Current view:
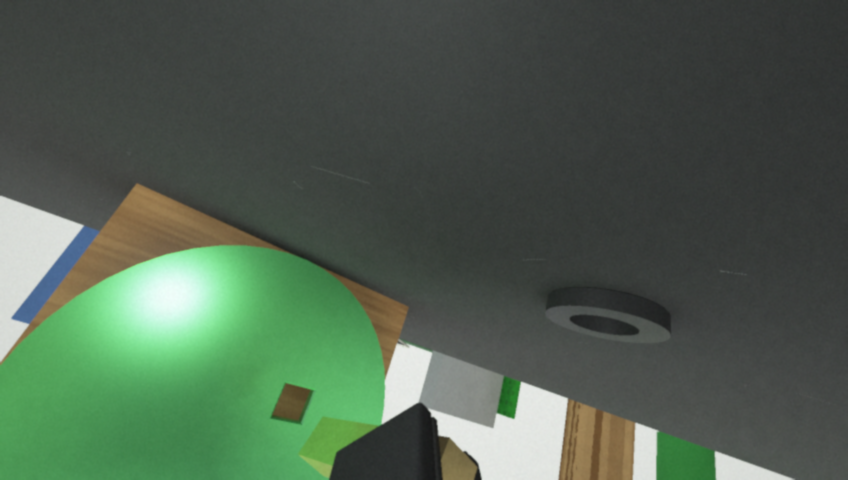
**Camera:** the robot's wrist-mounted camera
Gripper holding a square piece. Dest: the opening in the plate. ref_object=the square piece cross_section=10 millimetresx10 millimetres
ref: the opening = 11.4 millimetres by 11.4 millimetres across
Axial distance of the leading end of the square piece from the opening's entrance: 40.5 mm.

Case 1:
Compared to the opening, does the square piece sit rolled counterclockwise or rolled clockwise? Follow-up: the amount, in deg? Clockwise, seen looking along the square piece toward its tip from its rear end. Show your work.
Across its tip, its midline runs from (310, 465) to (334, 427)
Matched to the opening, that would run from (316, 467) to (329, 424)
So it's rolled about 23° clockwise
So: Clockwise, 23°
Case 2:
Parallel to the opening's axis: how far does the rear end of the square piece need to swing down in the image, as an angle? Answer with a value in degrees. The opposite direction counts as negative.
8
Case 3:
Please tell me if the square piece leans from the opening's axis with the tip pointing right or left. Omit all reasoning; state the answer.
Left
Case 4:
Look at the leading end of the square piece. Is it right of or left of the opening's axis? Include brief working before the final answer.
Tip at (323, 445), opening at (294, 403)
Gap along the axis ≈ 40.5 mm
Pushed straight in, it lands at (283, 407)
Its miss has a component of 11.0 px left
Scale that way ≈ 2.9 px/mm
Offset = 11.0 / 2.9 = 3.8 mm
So: Left
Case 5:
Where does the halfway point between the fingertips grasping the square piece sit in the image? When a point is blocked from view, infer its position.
(408, 459)
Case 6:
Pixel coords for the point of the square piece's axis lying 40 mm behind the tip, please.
(428, 474)
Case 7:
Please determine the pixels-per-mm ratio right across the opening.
2.8
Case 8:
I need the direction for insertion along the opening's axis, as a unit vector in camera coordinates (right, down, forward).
[-0.60, 0.16, 0.78]
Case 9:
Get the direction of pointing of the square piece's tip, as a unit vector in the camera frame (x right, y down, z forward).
[-0.71, 0.27, 0.64]
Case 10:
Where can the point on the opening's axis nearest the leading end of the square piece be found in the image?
(336, 438)
